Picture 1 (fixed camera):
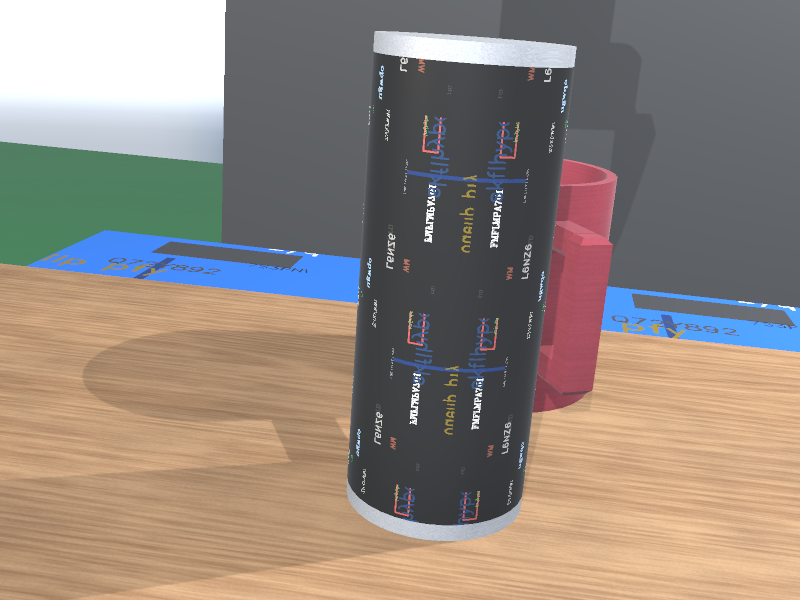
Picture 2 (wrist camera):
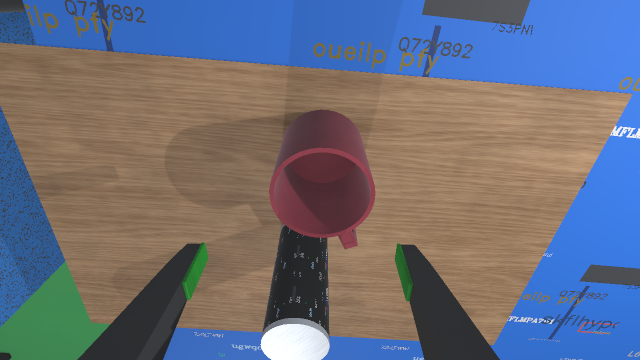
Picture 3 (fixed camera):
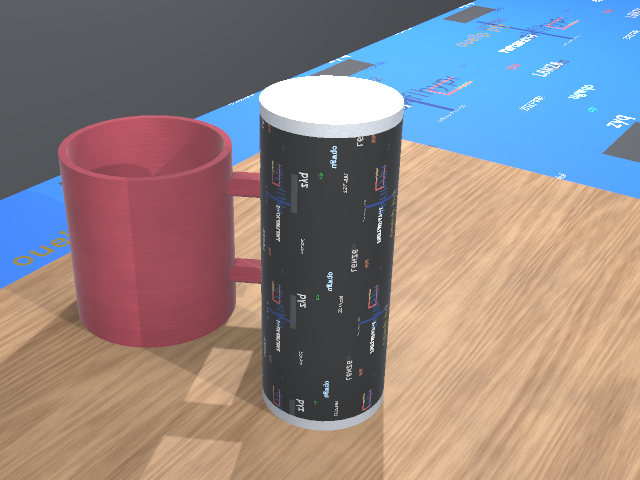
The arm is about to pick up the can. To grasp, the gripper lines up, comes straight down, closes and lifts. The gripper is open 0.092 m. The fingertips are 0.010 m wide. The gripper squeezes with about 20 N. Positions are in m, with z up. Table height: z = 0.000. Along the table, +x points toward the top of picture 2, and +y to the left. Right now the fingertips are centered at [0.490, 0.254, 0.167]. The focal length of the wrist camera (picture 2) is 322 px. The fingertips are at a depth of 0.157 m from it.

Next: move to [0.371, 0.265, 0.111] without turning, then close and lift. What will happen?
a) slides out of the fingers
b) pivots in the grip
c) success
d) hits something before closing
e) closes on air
c
